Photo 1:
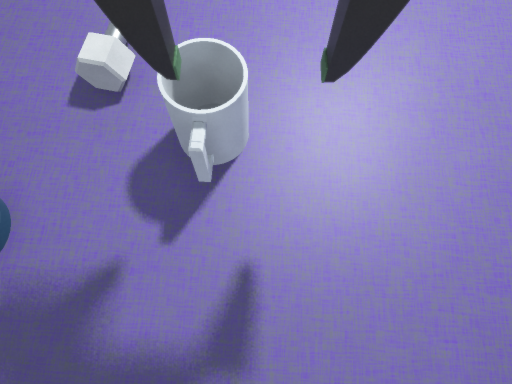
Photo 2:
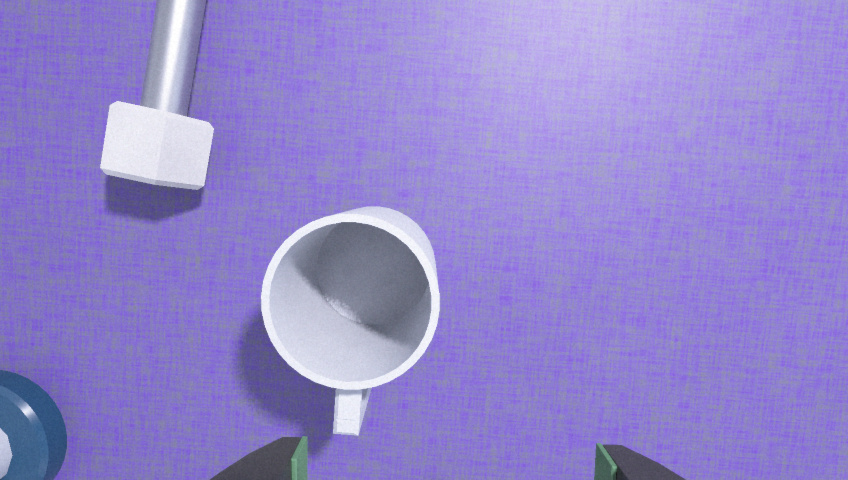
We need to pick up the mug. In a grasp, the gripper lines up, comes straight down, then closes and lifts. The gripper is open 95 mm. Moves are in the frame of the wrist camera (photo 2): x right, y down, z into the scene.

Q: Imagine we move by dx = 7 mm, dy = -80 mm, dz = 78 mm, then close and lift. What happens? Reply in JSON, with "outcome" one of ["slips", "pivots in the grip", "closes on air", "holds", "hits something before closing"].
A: {"outcome": "hits something before closing"}

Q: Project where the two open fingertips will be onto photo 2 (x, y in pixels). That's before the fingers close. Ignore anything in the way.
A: [358, 226] and [555, 230]
